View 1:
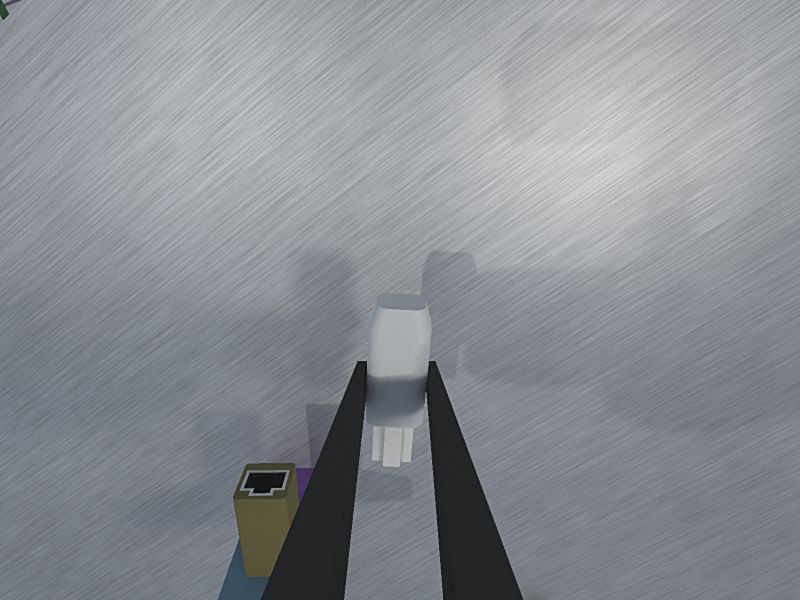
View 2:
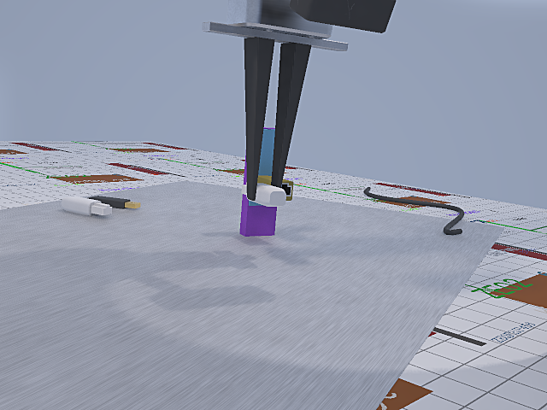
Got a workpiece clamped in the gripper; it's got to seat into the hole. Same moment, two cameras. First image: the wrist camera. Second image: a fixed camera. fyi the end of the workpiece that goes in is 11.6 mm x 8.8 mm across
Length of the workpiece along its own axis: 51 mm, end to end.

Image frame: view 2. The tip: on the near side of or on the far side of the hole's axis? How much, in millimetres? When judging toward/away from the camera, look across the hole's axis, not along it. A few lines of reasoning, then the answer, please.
View 2: tip at [248, 189], hole at [284, 191]
View 1: tip at [391, 454], hole at [265, 480]
Let g be the gap along the axis, d the offset away from view 2's camera, and s the offset downward in view 2
s ≈ 7.8 mm
In view 2 it looks -27.2 mm out along the axis: 0.54 g + 0.84 d - 0.01 s = -27.2
In view 1 it looks -1.0 mm out along the axis: 0.76 g + 0.37 d + 0.54 s = -1.0
Solving: g = 12.9 mm, d = -40.6 mm
Final answer: near side, 40.6 mm
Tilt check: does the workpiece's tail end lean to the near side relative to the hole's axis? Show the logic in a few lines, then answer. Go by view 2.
Tip at [248, 189]
50 mm back along its center line: [277, 198]
If it were straight, that would be at [280, 200]
The difference has a component of 3.9 px to the near side
At about 1.18 px/mm, that's 3.9 / 1.18 = 3.3 mm
Its tail end leans asin(3.3 / 50) = 4° that way, so its tip points to the far side
Final answer: yes
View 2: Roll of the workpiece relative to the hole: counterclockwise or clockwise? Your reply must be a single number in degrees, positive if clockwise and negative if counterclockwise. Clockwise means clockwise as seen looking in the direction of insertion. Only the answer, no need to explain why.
1
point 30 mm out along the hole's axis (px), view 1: [255, 400]
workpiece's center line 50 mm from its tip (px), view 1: [401, 306]
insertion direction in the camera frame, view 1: [0.00, 0.93, 0.36]
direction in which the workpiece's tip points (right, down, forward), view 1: [-0.06, 0.92, 0.39]
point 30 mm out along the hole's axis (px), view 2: [303, 197]
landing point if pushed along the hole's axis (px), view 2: [241, 186]
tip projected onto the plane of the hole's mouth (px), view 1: [391, 486]
